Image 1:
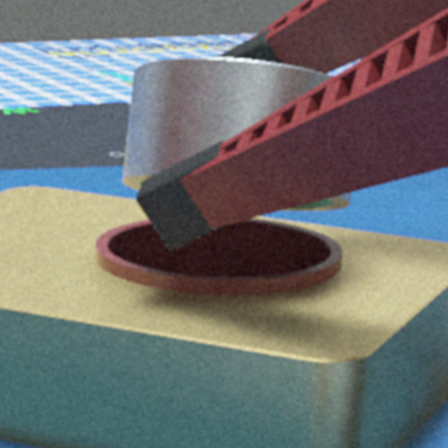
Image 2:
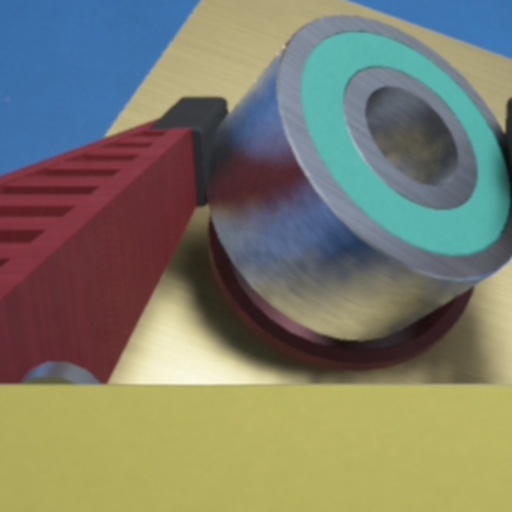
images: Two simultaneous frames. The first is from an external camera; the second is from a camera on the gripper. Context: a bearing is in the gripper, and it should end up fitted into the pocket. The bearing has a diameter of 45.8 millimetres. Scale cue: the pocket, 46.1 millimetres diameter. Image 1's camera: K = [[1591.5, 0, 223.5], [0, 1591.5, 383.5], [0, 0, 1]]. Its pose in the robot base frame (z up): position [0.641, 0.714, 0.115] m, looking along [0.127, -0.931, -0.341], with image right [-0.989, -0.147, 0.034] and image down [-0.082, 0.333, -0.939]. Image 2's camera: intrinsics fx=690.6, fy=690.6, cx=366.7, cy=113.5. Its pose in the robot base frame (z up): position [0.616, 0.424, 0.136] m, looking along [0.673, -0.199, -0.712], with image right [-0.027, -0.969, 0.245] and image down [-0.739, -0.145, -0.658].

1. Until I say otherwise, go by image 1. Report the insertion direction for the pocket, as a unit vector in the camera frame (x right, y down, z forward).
[-0.03, 0.94, 0.34]
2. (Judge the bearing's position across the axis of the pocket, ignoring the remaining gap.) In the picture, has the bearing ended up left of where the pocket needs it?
No
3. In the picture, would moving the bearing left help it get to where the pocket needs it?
Yes
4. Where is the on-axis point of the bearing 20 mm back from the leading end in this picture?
[246, 94]
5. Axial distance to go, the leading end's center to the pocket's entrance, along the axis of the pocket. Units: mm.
12.5 mm
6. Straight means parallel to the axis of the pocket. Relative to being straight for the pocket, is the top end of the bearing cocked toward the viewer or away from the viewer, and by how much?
Away from the viewer, 20°
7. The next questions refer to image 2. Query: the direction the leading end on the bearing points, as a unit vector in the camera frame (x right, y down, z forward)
[-0.57, 0.55, 0.61]
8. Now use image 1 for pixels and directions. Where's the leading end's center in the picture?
[236, 193]
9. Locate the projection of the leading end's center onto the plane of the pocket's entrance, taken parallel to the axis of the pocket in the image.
[234, 254]
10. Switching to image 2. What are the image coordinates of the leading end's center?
[332, 204]
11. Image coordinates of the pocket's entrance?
[348, 228]
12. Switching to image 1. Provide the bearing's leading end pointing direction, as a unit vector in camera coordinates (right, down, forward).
[-0.10, 0.99, -0.01]
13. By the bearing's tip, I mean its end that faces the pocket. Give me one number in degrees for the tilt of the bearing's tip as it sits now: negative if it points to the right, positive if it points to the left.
+4°
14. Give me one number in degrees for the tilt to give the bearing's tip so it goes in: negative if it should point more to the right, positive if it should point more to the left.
-4°
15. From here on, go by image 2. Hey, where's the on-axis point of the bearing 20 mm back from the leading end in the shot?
[404, 141]
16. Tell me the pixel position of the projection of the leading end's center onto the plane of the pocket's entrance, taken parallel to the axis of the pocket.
[317, 243]
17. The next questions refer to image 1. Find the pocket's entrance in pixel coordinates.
[219, 245]
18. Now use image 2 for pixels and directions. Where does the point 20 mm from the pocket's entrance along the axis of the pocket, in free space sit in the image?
[376, 163]
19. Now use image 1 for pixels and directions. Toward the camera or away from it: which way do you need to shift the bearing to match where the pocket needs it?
Away
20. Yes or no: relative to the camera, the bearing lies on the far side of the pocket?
No
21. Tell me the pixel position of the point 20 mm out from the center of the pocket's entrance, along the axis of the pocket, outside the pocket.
[222, 149]
